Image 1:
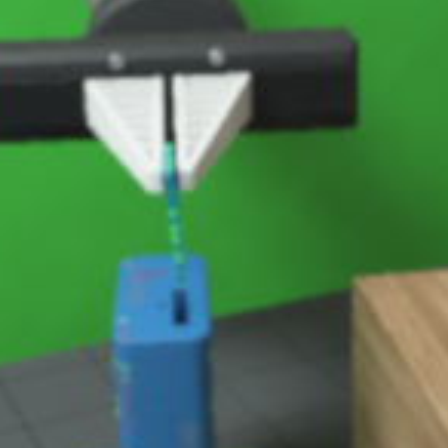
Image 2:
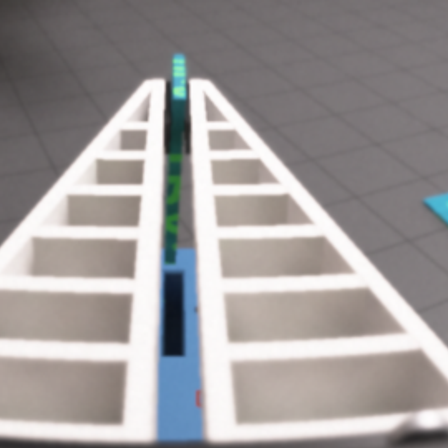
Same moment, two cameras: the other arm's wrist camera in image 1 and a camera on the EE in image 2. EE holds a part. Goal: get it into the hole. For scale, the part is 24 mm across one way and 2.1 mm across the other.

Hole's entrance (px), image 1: [180, 305]
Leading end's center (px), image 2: [170, 231]
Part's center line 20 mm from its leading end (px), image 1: [172, 200]
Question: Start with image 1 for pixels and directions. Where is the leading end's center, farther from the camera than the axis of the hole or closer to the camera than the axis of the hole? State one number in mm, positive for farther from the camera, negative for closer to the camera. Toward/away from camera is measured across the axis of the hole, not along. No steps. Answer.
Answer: -7
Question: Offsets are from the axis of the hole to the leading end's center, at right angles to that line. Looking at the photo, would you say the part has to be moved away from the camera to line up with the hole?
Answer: Yes
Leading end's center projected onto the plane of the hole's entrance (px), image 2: [170, 289]
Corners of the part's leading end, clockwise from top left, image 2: [165, 202], [175, 202], [175, 265], [163, 264]
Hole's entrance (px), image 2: [172, 310]
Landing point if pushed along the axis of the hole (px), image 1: [182, 315]
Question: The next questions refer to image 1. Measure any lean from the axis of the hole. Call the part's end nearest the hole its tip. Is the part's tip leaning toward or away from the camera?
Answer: It's leaning away from the camera.
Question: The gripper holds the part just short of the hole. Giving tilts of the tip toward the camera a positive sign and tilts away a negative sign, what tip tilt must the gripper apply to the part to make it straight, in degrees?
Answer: +3°
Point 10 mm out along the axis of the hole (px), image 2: [172, 270]
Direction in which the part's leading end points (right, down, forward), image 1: [0.09, 0.92, 0.38]
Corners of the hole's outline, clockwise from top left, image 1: [173, 287], [187, 287], [188, 324], [173, 324]
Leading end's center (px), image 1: [180, 267]
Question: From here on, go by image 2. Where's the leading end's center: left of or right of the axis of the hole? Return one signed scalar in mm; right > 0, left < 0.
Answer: 0
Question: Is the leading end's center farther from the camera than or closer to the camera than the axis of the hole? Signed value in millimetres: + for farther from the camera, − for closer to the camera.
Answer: +7
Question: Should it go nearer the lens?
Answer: Yes
